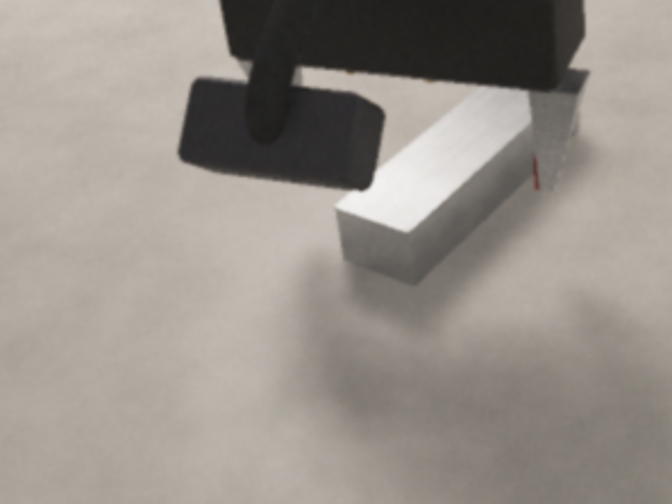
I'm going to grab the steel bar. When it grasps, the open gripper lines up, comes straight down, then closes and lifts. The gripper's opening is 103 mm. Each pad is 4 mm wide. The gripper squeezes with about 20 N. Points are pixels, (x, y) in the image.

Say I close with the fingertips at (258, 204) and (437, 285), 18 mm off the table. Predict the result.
The fingers miss it, and close on air.
